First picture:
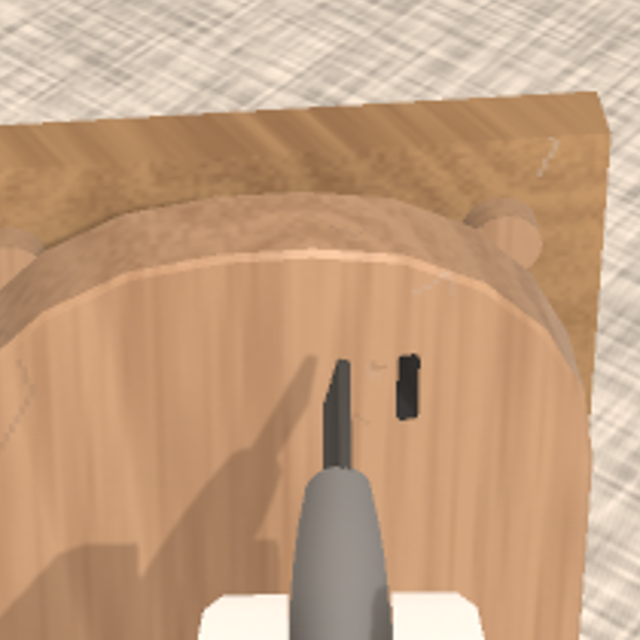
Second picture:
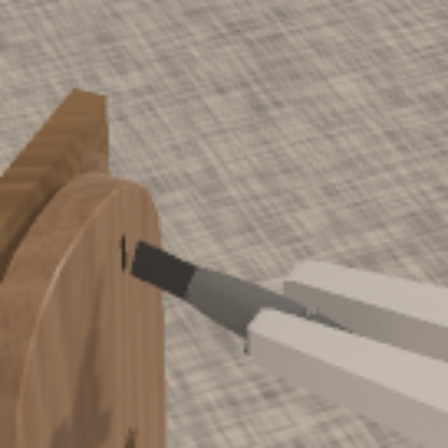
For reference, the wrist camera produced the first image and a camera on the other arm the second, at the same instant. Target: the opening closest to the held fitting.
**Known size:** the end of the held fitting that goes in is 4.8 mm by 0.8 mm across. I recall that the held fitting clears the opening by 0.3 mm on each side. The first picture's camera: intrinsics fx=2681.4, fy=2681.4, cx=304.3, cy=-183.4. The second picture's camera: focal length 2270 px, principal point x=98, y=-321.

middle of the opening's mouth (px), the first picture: x=407, y=387
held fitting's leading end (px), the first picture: x=336, y=383
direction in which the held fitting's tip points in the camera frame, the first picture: [0.00, -0.61, 0.79]
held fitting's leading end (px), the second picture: x=134, y=257
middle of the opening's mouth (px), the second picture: x=123, y=253
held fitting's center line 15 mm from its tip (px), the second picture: x=242, y=307
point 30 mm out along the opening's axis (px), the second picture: x=349, y=311
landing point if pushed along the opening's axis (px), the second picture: x=105, y=249
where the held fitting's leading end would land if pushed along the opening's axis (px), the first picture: x=328, y=341

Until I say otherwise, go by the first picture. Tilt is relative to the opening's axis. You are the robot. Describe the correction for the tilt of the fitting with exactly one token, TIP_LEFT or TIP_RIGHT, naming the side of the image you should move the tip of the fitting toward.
TIP_LEFT

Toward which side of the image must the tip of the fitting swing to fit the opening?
Left

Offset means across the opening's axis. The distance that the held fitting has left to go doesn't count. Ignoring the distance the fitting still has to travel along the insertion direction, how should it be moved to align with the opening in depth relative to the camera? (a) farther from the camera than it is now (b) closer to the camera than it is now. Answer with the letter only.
a

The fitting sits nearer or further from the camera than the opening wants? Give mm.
Nearer, 5 mm.

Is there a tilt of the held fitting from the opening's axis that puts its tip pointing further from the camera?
no

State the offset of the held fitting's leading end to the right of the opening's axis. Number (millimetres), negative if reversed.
-4

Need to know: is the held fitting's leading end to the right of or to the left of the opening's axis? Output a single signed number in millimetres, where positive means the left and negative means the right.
+4

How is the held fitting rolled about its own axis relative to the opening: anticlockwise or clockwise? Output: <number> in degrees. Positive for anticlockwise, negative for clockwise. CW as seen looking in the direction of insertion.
-11

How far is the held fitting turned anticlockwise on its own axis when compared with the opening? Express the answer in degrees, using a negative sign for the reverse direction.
-11

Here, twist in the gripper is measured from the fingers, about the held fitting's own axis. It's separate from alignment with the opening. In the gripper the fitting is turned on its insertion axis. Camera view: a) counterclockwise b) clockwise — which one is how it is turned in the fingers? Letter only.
b
